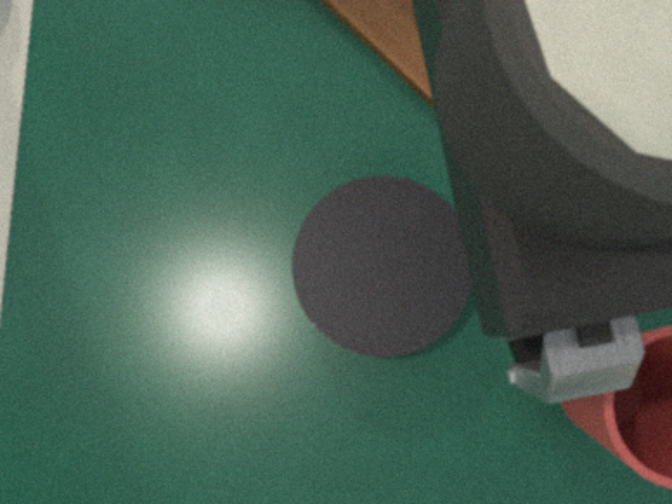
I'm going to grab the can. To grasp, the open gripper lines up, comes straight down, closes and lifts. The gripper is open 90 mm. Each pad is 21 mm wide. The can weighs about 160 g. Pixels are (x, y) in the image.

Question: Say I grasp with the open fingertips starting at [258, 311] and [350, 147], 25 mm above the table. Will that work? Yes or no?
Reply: No
